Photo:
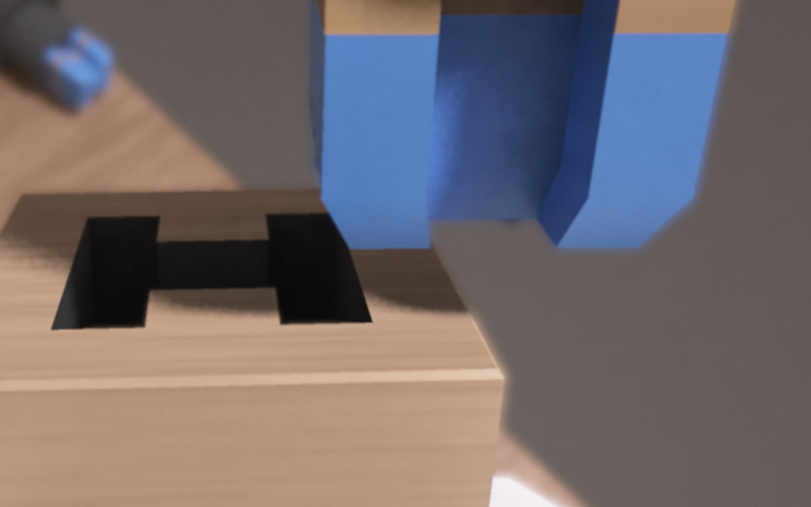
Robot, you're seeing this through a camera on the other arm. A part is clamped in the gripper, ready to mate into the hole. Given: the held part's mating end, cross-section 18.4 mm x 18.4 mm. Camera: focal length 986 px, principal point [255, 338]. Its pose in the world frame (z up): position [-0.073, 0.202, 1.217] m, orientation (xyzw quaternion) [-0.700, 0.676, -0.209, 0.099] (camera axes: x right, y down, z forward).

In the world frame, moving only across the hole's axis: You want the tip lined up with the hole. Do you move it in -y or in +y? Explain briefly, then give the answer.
Move right ≈ -15.7 mm, along [-0.06, -0.98, 0.21]
Move away from the camera ≈ 3.1 mm, along [0.79, -0.18, -0.58]
y: -15.7 × -0.98 + 3.1 × -0.18 = 14.8 mm
Final answer: +y
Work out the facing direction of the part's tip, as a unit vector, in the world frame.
[-0.61, -0.13, -0.78]
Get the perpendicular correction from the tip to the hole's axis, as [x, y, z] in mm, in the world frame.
[3.5, 14.8, -5.2]
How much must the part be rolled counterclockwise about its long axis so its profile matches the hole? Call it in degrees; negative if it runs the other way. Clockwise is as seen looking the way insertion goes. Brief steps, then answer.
Across its tip, its midline runs from [340, 200] to [594, 200]
Matched to the hole, that would run from [341, 202] to [592, 198]
So it's rolled about 3° clockwise
Final answer: 3
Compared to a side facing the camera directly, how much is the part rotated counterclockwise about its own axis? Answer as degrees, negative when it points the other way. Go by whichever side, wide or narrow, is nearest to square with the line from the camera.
12
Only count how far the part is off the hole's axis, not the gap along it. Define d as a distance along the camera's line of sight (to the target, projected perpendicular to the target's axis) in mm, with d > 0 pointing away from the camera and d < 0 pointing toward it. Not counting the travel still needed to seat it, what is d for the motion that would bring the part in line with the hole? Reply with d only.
3.1
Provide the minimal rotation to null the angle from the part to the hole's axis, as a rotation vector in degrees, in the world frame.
[0, 0, 0]
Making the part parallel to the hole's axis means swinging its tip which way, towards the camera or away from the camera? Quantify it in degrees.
0°
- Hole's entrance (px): [212, 263]
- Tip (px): [467, 200]
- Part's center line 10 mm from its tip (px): [484, 26]
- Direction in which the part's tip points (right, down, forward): [0.01, 0.89, 0.46]
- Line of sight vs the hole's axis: 67°
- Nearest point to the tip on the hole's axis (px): [210, 178]
